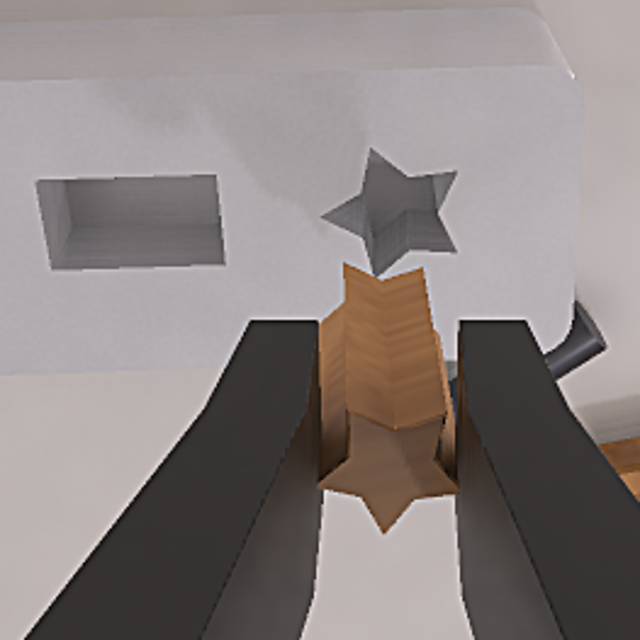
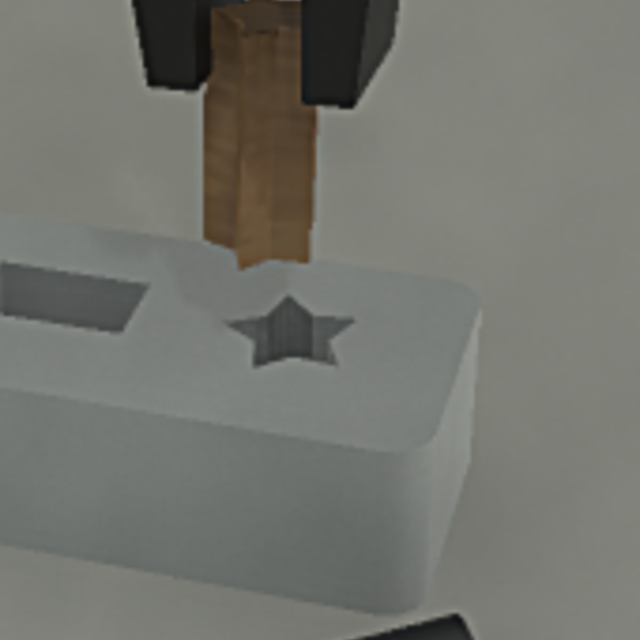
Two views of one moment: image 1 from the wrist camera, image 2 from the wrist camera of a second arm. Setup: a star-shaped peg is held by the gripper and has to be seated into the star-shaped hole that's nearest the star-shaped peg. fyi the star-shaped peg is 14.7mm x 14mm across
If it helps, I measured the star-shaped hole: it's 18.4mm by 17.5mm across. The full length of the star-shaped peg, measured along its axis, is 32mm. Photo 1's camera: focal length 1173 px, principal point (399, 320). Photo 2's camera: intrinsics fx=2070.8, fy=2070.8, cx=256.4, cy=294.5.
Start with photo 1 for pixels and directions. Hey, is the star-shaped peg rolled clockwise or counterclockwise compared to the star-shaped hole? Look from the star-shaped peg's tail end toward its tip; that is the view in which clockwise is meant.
Counterclockwise
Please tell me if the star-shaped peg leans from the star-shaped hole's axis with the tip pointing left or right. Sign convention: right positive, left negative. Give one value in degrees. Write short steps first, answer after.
Tip at (378, 312)
30 mm back along its center line: (390, 456)
If it were straight, that would be at (385, 467)
The difference has a component of 5.5 px right
At about 10.74 px/mm, that's 5.5 / 10.74 = 0.5 mm
Its tail end leans asin(0.5 / 30) = 1° that way, so its tip points left
Final answer: -1
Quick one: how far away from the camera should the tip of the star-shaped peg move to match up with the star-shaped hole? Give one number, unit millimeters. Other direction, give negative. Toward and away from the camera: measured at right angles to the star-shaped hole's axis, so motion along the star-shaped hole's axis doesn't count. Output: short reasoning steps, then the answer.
Photo 1: tip at (378, 312), star-shaped hole at (396, 214)
Photo 2: tip at (262, 244), star-shaped hole at (291, 333)
Let g be the gap along the axis, d the offset away from photo 1's camera, and s the offset to the right in photo 1
s ≈ -2.8 mm
In photo 1 it looks 11.1 mm out along the axis: 0.41 g + 0.91 d + 0.02 s = 11.1
In photo 2 it looks 11.4 mm out along the axis: 0.82 g - 0.56 d - 0.13 s = 11.4
Solving: g = 16.7 mm, d = 4.7 mm
Final answer: -4.7
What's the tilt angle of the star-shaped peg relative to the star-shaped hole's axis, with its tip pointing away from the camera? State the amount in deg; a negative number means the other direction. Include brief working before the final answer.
If it were straight, the star-shaped peg would be seen about 29° from end-on
It's seen about 27° from end-on
Its tail end leans 29 - 27 = 2° toward the camera, so its tip points away from the camera
Final answer: 2
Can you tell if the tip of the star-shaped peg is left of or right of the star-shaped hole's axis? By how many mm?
2.8 mm left
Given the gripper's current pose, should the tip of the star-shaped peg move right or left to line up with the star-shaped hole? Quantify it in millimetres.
2.8 mm right
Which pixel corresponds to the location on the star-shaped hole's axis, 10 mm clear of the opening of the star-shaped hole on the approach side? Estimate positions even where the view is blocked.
(398, 249)
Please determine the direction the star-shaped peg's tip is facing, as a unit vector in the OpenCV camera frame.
[-0.05, -0.45, 0.89]
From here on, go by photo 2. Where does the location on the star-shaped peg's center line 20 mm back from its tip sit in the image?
(266, 103)
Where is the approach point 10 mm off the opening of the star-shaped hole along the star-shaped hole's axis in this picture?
(291, 271)
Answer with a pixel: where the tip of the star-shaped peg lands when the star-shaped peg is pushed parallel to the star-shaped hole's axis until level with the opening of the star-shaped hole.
(262, 350)
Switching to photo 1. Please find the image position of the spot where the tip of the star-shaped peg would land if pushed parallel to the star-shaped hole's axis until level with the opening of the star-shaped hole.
(376, 249)
